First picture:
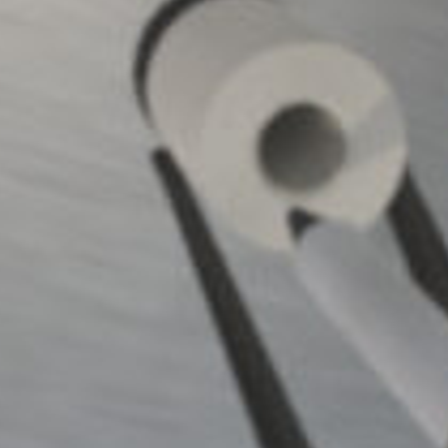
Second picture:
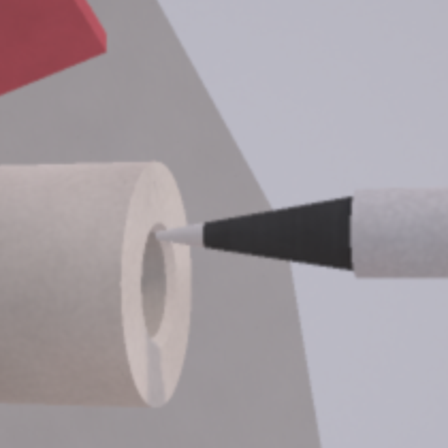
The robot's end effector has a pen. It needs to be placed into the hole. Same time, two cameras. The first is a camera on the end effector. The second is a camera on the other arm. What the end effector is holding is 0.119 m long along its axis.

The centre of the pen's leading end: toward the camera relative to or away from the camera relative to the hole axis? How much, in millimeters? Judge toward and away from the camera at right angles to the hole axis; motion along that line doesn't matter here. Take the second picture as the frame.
5 mm toward
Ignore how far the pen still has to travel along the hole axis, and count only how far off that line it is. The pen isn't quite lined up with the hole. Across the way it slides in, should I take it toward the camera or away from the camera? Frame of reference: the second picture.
away
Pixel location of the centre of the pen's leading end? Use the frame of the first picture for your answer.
(285, 205)
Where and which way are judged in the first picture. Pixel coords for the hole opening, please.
(304, 149)
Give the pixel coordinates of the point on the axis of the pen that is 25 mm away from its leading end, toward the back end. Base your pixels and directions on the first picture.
(340, 265)
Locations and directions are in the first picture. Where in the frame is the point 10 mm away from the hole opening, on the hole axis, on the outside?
(326, 170)
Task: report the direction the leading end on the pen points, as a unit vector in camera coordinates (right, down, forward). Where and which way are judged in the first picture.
[-0.37, -0.39, 0.85]
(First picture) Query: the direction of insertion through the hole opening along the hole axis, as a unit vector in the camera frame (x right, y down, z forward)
[-0.37, -0.39, 0.85]
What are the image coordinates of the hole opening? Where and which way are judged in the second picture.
(159, 284)
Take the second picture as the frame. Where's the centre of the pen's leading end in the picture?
(157, 235)
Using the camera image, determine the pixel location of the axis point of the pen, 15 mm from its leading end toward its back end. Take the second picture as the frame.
(295, 234)
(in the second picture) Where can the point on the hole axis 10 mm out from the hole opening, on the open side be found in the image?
(247, 284)
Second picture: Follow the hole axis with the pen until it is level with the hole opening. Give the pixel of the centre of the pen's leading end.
(146, 235)
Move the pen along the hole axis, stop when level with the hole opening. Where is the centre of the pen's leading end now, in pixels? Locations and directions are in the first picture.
(283, 202)
